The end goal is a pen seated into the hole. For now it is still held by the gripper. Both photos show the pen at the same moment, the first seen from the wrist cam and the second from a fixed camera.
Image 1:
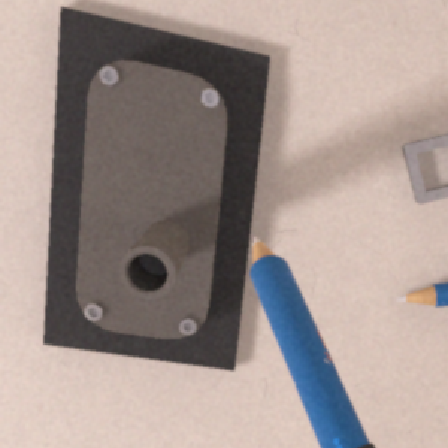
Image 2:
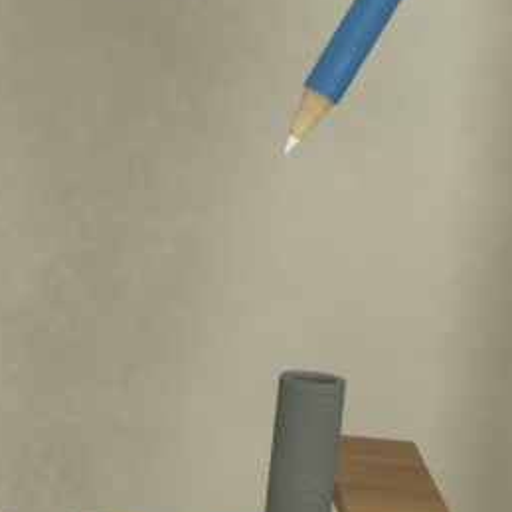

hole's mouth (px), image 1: (147, 273)
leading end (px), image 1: (255, 238)
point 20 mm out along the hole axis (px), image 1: (139, 286)
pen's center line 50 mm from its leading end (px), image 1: (317, 381)
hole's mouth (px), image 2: (312, 377)
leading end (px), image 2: (285, 151)
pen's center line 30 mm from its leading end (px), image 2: (363, 23)
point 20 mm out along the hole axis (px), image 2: (324, 276)
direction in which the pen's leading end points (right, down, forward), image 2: [-0.51, 0.86, 0.08]
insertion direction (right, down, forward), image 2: [-0.08, 0.98, 0.18]
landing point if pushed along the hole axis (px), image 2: (265, 346)
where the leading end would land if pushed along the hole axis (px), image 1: (254, 220)
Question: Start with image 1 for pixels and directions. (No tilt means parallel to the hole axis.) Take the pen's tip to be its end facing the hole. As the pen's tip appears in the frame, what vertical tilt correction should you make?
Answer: Tip tilted down
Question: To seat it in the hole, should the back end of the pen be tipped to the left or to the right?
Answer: left
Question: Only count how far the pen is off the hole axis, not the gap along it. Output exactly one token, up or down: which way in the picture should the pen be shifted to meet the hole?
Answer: down
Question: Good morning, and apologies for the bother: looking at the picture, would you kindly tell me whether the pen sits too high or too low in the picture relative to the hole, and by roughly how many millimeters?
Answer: Too high, by 12 mm
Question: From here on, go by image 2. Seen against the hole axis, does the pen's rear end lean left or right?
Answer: right
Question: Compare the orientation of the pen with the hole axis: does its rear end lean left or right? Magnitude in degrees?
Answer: right, 25 deg
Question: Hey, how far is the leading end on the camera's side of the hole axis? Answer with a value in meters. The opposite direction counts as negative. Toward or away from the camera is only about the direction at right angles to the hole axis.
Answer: -0.027
